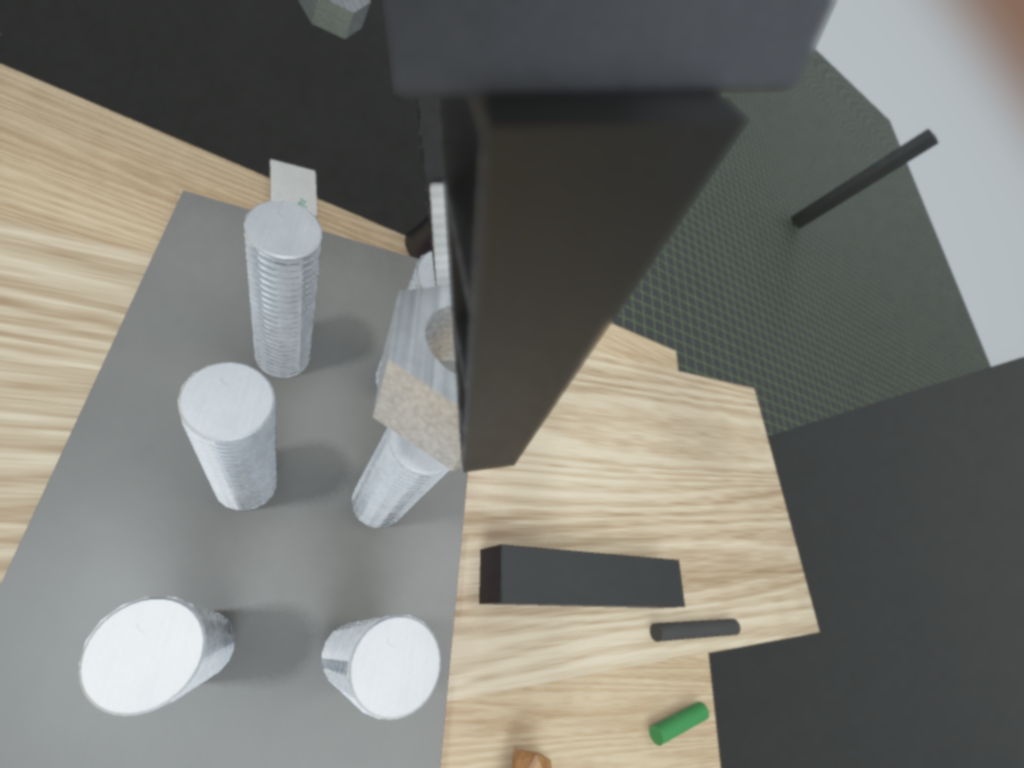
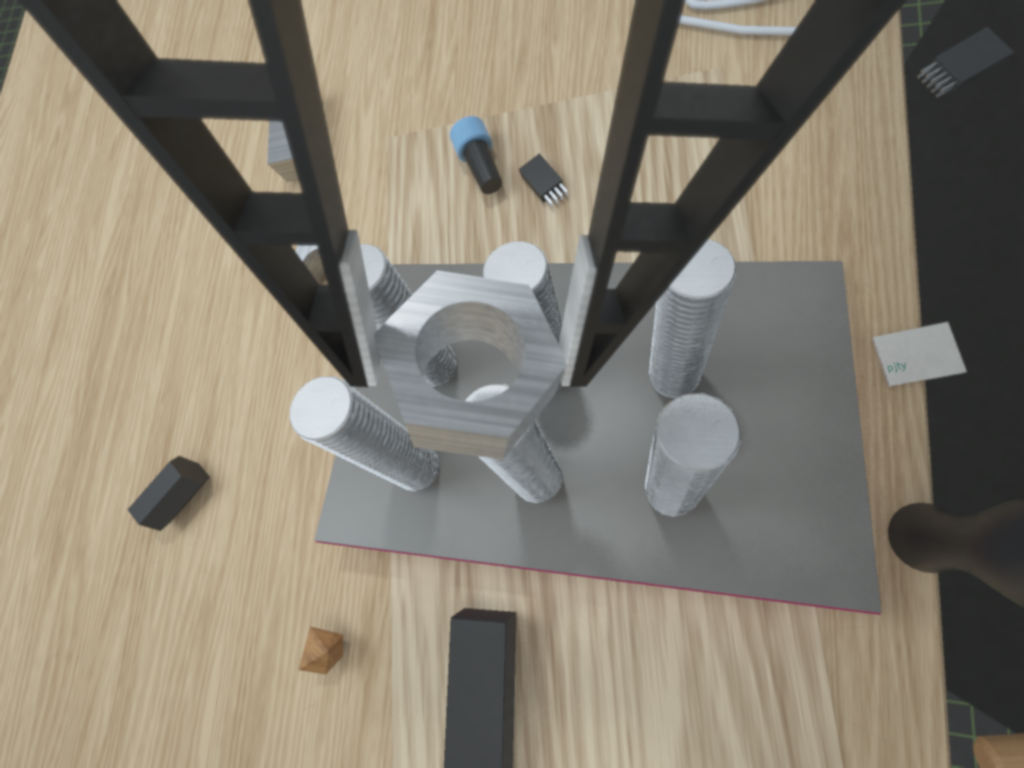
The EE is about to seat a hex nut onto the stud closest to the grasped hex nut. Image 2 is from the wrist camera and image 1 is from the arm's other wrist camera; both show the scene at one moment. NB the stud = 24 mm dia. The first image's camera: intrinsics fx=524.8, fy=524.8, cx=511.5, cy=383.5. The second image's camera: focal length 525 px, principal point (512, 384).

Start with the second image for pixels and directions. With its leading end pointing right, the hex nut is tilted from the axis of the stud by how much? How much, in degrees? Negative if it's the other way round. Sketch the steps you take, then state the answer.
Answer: Leading end at (470, 382)
20 mm back along its center line: (470, 350)
If it were straight, that would be at (447, 350)
The difference has a component of 22.9 px right
At about 4.26 px/mm, that's 22.9 / 4.26 = 5.4 mm
Its rear end leans asin(5.4 / 20) = 16° that way, so its leading end points left
Answer: -16
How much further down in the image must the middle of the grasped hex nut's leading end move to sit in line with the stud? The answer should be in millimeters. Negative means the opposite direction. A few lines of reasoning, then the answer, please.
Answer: Leading end at (470, 382), stud at (492, 417)
Gap along the axis ≈ 29.2 mm
Pushed straight on, it lands at (495, 417)
Its miss has a component of 0.2 px up in the image
Scale that way ≈ 3.04 px/mm
Offset = 0.2 / 3.04 = 0.1 mm
Answer: 0.1
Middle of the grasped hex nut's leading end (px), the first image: (454, 396)
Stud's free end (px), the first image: (427, 436)
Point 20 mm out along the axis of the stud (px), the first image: (445, 413)
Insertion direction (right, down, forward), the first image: [-0.37, 0.40, 0.84]
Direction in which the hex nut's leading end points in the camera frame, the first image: [-0.35, 0.63, 0.70]
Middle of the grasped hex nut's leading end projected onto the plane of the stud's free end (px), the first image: (427, 433)
